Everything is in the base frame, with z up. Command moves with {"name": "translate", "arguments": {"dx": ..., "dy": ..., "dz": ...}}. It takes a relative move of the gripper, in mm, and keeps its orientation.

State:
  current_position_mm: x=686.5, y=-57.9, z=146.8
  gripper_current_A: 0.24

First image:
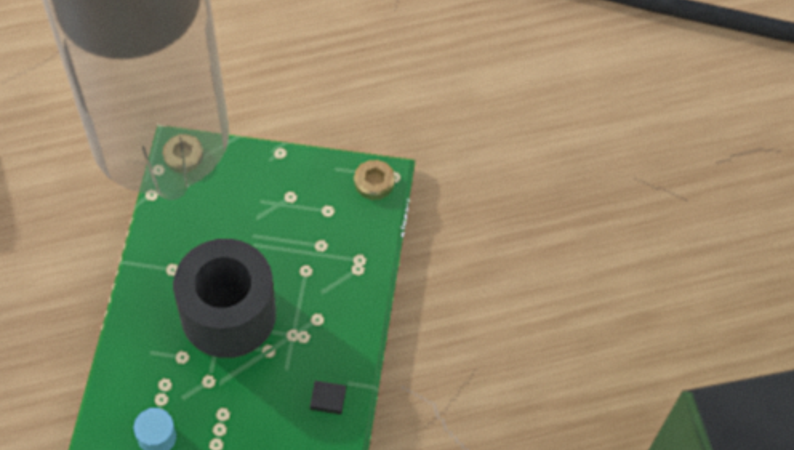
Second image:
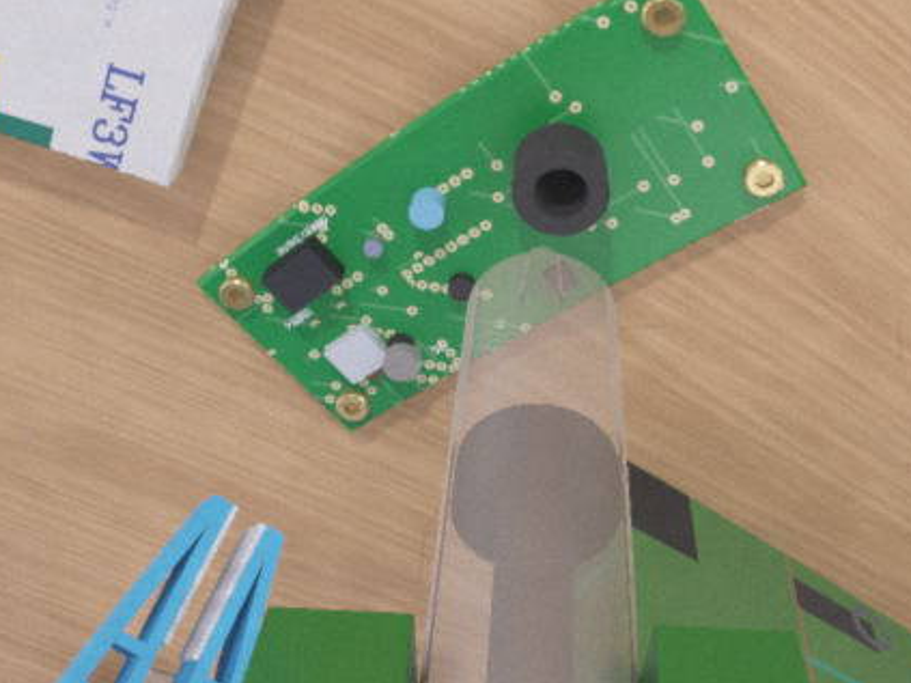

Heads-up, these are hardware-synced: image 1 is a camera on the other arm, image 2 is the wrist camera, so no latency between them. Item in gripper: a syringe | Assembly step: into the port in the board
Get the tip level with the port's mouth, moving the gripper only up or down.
{"name": "translate", "arguments": {"dx": 0.0, "dy": 0.0, "dz": -24.8}}
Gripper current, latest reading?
0.24 A
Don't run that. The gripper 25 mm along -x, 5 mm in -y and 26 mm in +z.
{"name": "translate", "arguments": {"dx": -25.0, "dy": -5.0, "dz": 26.0}}
